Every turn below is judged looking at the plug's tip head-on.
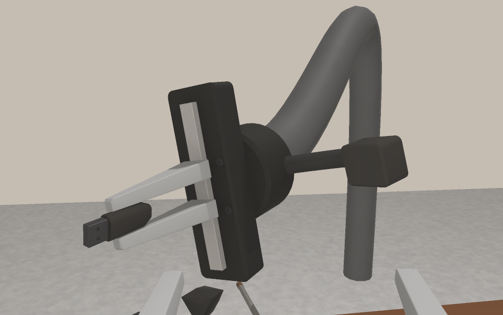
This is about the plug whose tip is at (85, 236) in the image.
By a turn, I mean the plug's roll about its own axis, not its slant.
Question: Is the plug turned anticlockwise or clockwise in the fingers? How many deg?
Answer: Clockwise, 18°

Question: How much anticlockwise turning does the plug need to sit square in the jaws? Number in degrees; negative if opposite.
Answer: 18
